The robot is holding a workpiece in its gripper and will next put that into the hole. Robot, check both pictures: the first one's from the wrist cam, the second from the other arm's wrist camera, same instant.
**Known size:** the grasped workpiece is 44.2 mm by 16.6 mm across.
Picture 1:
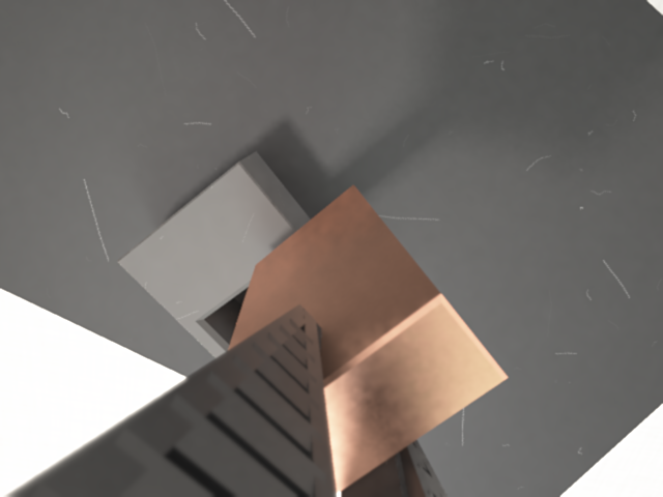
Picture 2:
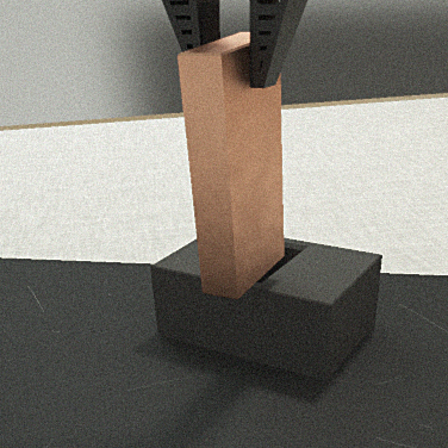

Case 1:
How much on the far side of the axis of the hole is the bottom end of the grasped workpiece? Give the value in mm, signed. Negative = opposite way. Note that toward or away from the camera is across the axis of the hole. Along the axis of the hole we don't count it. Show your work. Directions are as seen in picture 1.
Picture 1: tip at (318,242), hole at (260,306)
Picture 2: tip at (245,274), hole at (266,259)
Let g be the gap along the axis, d the offset away from picture 1's camera, and s the offset to the right in picture 1
s ≈ 16.5 mm
In picture 1 it looks -26.7 mm out along the axis: 0.48 g + 0.87 d - 0.1 s = -26.7
In picture 2 it looks -6.2 mm out along the axis: 0.93 g + 0.37 d - 0.08 s = -6.2
Solving: g = 8.0 mm, d = -33.2 mm
Final answer: -33.2
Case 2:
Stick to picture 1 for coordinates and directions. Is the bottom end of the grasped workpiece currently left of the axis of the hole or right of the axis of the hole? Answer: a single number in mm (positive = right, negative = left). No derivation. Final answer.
16.5
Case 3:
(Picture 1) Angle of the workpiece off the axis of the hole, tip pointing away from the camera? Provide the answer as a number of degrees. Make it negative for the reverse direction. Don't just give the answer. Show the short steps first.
If it were straight, the workpiece would be seen about 18° from end-on
It's seen about 17° from end-on
Its tail end leans 18 - 17 = 1° closer to the camera, so its tip points farther from the camera
Final answer: 1
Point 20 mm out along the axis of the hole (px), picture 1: (252,333)
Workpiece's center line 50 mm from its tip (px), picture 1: (327,307)
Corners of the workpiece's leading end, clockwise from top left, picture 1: (258,264), (353,186), (379,220), (287,294)
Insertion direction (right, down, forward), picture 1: [-0.03, -0.33, 0.94]
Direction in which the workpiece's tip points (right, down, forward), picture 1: [-0.07, -0.31, 0.95]
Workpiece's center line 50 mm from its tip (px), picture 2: (237,155)
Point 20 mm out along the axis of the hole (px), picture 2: (265,218)
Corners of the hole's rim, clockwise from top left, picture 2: (225,273), (271,241), (303,246), (259,280)
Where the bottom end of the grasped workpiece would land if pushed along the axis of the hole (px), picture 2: (245,292)
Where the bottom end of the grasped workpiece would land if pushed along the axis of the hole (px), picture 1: (318,235)
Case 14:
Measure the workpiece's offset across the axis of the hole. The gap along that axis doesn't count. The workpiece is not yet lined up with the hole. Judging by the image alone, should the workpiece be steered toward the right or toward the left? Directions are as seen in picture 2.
Toward the right
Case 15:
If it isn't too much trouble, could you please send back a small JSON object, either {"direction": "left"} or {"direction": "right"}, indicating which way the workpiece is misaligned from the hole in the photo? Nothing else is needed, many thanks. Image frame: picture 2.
{"direction": "left"}
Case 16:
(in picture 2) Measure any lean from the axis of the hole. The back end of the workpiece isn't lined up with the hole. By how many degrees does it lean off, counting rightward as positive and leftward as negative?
-2°
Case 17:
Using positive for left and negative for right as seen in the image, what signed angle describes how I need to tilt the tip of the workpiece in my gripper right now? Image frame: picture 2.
2°
